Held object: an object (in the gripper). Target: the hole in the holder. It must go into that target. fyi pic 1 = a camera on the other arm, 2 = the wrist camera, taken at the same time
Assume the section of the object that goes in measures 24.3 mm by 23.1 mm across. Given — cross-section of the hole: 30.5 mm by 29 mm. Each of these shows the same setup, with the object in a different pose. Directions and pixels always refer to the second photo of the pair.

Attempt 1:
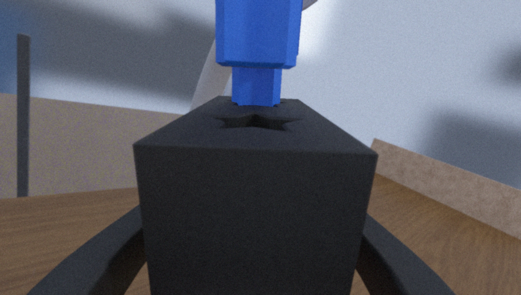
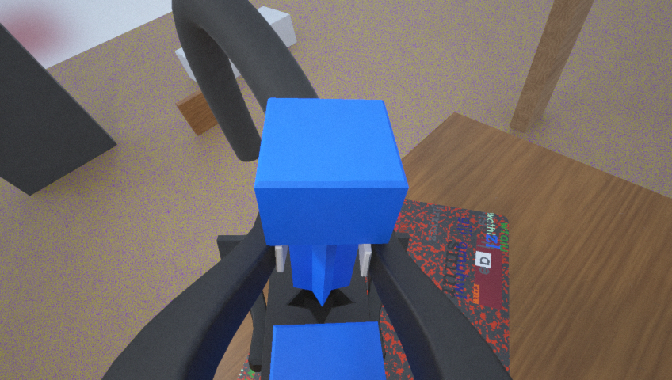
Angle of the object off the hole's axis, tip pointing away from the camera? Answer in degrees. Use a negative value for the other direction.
0.5
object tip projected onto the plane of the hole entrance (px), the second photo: (320, 292)
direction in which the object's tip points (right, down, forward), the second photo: [-0.06, 0.66, 0.75]

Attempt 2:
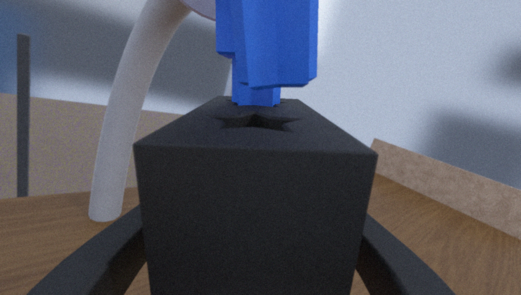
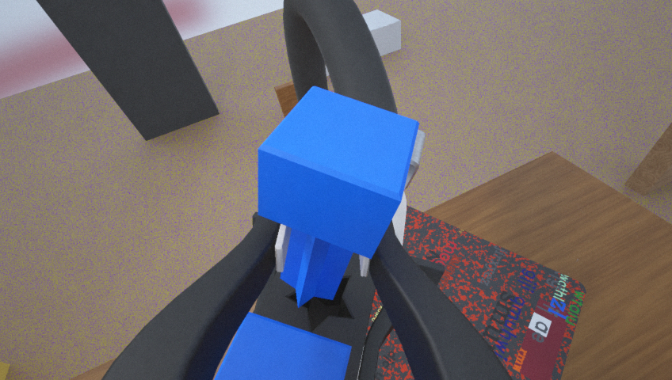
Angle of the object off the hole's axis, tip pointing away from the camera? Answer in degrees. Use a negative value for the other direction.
-2.4
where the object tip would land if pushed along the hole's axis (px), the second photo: (309, 292)
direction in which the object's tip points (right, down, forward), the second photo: [-0.18, 0.68, 0.71]

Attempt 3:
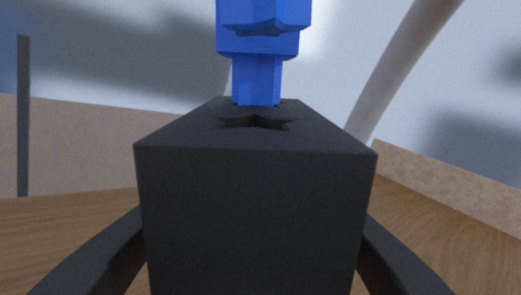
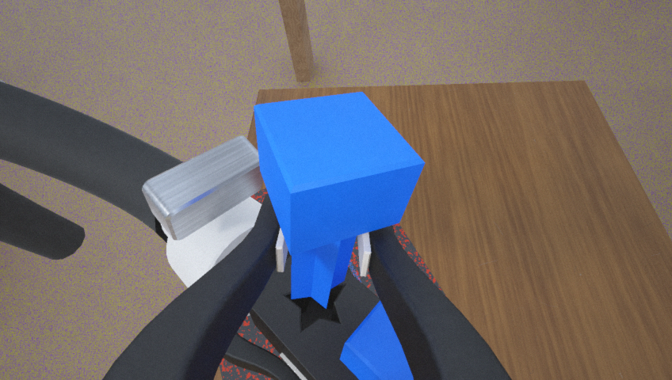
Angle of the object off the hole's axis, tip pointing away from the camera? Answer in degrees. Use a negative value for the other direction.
-2.6
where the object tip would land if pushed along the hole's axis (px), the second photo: (314, 303)
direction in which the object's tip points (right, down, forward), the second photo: [-0.10, 0.69, 0.72]

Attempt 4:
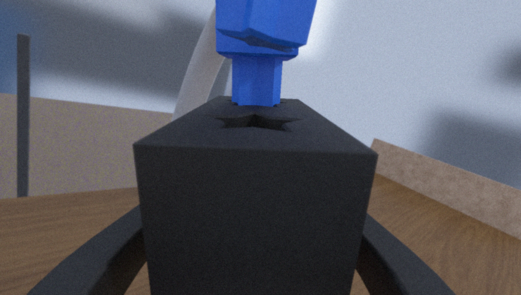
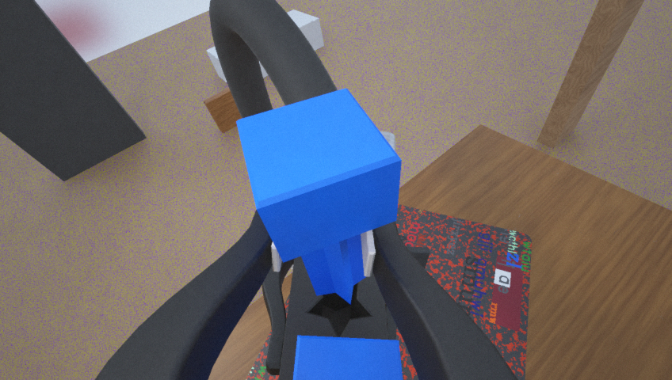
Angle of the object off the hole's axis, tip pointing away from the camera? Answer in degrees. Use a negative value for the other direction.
2.7
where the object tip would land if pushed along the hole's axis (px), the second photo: (337, 297)
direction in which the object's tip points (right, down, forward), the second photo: [0.11, 0.65, 0.75]

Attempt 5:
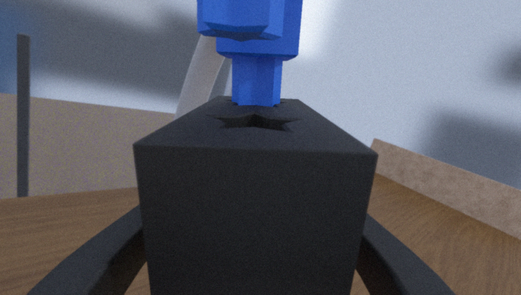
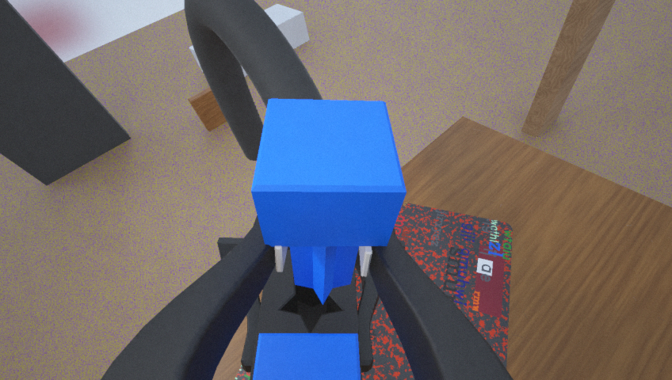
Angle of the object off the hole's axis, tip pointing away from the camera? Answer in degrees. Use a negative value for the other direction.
1.2
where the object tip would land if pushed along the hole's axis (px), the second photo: (321, 296)
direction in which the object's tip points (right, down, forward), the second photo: [-0.05, 0.64, 0.77]

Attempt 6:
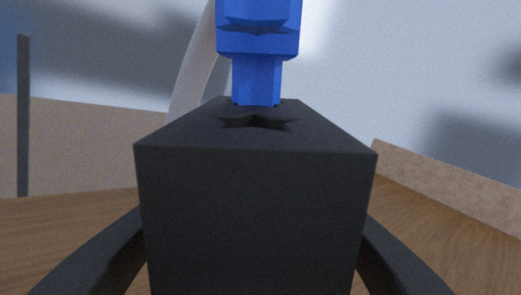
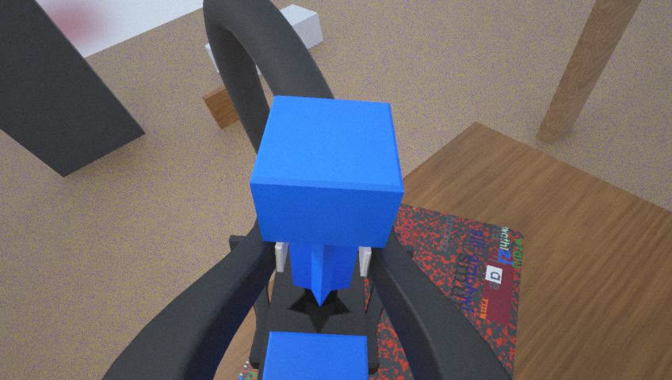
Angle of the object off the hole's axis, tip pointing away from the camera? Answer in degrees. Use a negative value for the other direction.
0.0
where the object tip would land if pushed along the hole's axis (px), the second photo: (320, 299)
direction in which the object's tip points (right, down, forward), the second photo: [-0.06, 0.66, 0.75]
